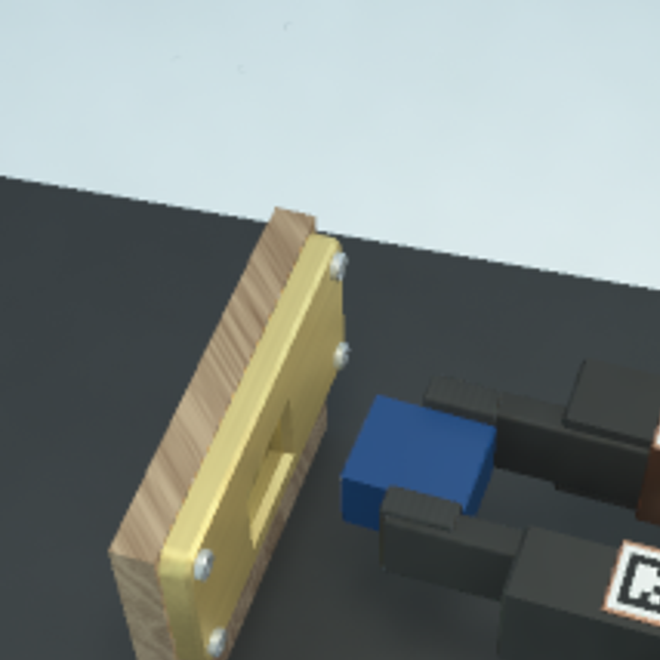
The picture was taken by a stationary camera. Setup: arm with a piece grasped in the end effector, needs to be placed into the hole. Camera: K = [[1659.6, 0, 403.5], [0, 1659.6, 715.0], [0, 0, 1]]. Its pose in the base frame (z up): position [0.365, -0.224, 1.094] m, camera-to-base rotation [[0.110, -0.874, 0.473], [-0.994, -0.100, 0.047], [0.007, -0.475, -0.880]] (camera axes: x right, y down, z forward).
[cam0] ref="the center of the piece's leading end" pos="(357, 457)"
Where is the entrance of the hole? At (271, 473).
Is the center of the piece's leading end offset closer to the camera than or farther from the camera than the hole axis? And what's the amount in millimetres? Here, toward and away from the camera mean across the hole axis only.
Hard to tell from this view: probably between 7.0 mm closer and 4.0 mm farther. I'd look again from closer, or from another side.
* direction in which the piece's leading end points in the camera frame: [-0.95, -0.29, 0.15]
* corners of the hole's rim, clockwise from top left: (287, 408), (291, 455), (255, 537), (249, 492)
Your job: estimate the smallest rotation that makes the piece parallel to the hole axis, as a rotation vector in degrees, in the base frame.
[0, 0, 1]
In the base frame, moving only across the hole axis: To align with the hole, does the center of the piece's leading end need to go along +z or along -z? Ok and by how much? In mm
-z, 8.6 mm
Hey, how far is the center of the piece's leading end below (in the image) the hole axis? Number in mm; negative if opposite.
-8.0
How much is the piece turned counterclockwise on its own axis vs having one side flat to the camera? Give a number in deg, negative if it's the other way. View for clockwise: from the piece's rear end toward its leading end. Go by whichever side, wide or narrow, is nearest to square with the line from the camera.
-35
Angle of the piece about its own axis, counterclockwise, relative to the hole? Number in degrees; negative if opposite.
0
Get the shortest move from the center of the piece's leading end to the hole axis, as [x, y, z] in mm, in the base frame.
[-3.6, 0.7, -8.6]
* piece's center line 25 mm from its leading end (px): (469, 489)
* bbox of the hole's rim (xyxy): [249, 408, 291, 537]
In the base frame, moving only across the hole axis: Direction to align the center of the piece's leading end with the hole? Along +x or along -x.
-x
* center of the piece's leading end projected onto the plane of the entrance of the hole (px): (274, 435)
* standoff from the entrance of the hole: 18.8 mm
